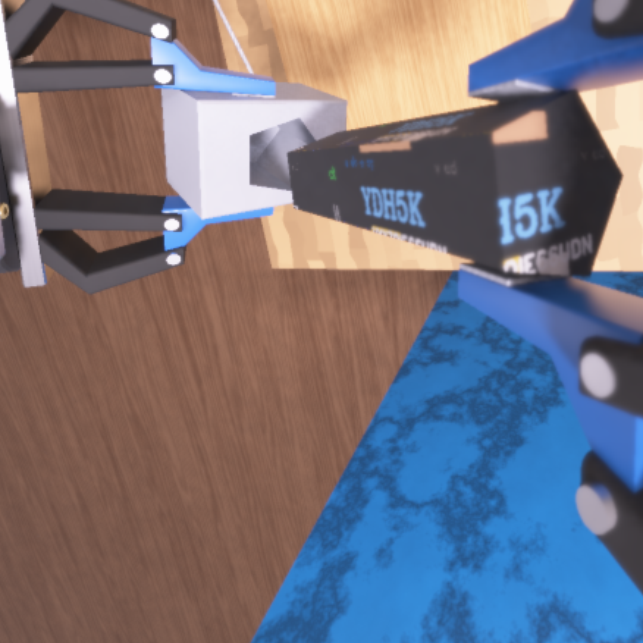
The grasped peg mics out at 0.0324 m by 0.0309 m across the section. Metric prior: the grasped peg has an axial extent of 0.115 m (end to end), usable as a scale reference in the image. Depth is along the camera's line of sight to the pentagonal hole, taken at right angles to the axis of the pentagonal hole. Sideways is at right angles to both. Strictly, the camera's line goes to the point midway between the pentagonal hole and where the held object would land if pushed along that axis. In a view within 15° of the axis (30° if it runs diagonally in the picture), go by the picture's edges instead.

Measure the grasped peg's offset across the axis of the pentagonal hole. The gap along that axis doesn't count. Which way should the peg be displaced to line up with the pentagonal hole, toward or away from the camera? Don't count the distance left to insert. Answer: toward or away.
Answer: toward

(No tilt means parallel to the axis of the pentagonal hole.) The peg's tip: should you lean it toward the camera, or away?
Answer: toward

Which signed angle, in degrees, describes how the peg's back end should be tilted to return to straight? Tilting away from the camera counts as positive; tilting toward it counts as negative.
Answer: +19°

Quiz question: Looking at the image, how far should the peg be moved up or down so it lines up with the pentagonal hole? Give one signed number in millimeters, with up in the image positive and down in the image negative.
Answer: -2.3 mm

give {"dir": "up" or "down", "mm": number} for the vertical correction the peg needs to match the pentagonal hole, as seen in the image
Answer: {"dir": "down", "mm": 2.3}

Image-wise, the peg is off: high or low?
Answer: High

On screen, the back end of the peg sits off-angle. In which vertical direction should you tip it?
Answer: Down
